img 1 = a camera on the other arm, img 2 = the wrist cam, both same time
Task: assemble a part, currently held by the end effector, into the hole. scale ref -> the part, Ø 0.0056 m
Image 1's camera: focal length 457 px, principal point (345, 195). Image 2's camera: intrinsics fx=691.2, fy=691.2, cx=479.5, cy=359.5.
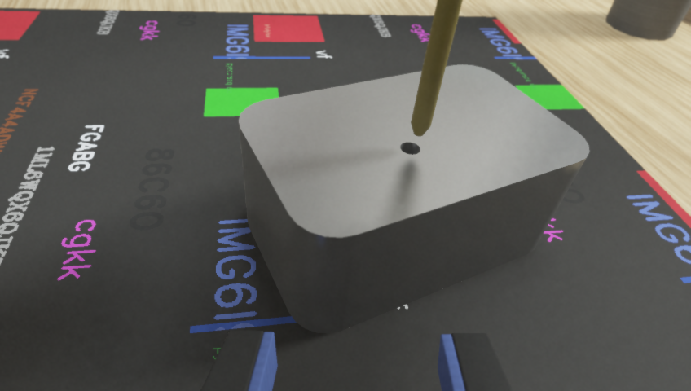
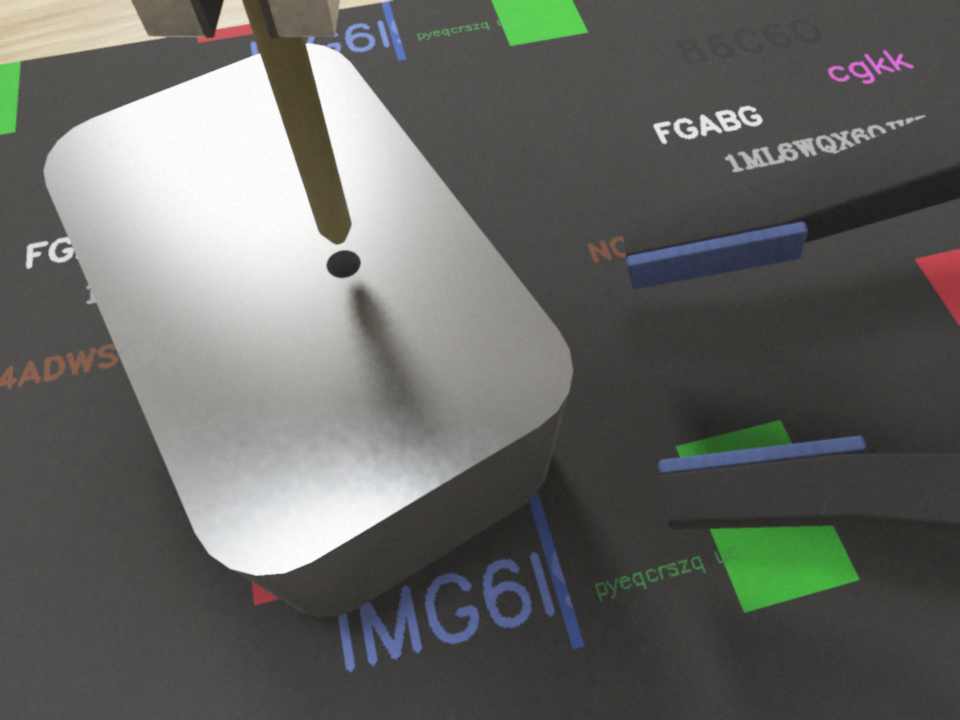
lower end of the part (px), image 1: (418, 133)
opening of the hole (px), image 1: (410, 148)
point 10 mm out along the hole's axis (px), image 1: (416, 119)
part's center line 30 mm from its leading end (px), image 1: (443, 29)
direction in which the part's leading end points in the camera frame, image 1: [-0.08, 0.73, 0.68]
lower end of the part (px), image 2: (338, 238)
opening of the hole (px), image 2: (343, 263)
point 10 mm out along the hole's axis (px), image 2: (332, 226)
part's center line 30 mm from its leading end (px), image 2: (294, 88)
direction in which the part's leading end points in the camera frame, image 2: [0.00, 0.47, 0.88]
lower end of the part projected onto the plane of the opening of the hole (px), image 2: (343, 257)
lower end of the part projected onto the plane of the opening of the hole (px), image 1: (414, 148)
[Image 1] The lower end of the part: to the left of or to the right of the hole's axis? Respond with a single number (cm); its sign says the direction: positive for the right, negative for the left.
0.1
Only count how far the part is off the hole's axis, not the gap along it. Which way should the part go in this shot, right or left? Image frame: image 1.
It should go left.
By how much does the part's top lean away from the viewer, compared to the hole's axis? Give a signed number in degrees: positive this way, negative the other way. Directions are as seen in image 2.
0
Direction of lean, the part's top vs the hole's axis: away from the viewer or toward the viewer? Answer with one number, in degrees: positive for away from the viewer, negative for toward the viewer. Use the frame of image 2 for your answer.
0
